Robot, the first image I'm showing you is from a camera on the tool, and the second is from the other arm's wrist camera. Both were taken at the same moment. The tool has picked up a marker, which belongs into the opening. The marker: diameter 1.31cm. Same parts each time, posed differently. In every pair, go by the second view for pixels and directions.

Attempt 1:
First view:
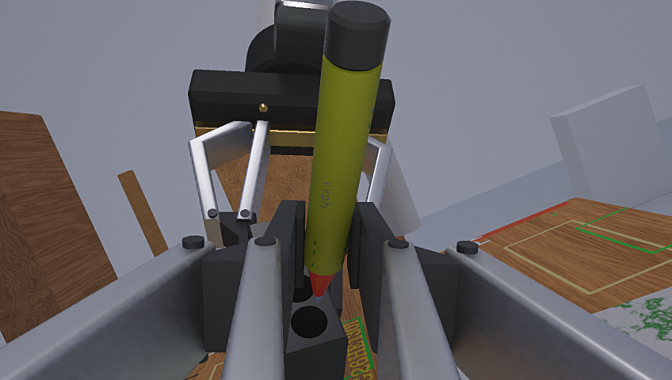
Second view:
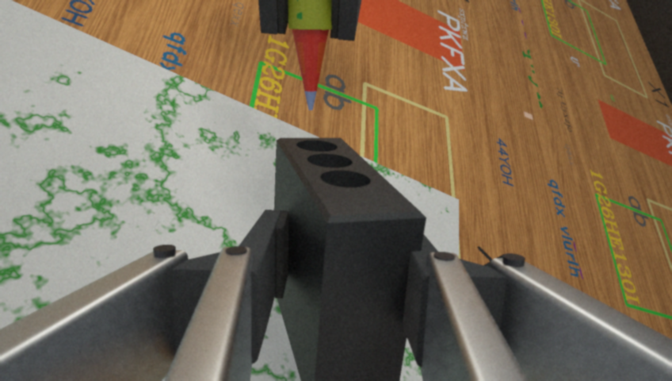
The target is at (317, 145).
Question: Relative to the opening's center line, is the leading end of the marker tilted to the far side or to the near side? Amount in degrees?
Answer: 1.0° to the near side

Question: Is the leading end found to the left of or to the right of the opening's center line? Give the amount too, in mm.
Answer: 3 mm left

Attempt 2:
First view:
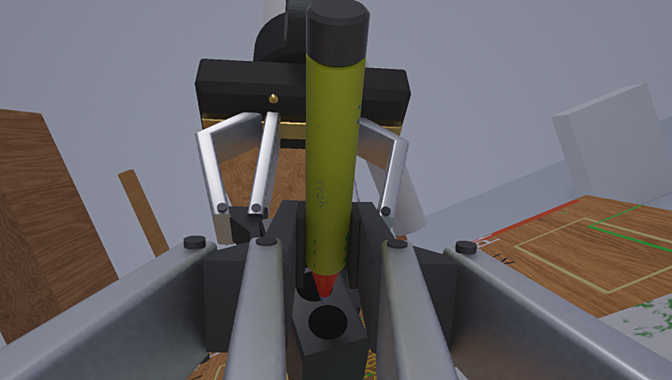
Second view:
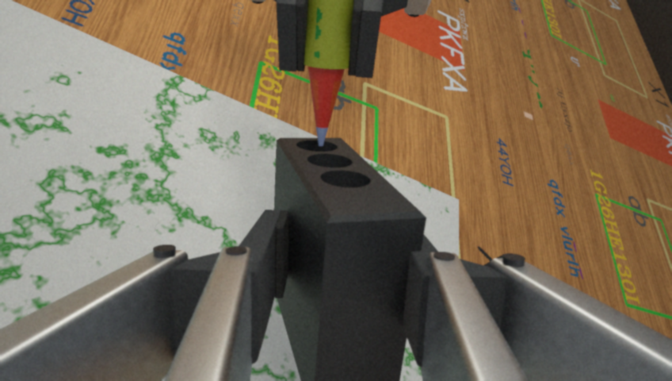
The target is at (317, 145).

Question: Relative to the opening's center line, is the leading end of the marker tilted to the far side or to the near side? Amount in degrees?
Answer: 0.0°

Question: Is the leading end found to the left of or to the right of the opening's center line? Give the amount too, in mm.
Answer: 1 mm right
